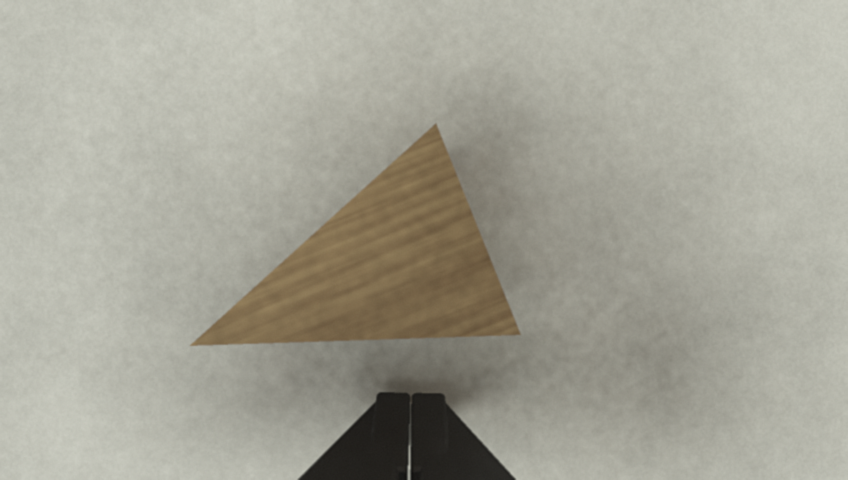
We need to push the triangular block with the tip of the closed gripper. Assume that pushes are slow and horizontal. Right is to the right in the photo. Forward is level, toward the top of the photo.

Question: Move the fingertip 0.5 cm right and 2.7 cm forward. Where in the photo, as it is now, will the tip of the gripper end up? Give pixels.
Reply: [438, 280]

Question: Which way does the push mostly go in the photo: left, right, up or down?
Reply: up

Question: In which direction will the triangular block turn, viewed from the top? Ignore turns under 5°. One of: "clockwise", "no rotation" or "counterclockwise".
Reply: counterclockwise

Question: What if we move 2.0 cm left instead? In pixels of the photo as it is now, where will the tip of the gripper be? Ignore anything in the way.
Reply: [309, 420]

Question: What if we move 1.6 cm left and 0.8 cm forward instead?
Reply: [325, 379]

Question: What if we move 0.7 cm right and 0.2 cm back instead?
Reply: [447, 428]

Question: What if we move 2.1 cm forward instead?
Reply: [410, 310]
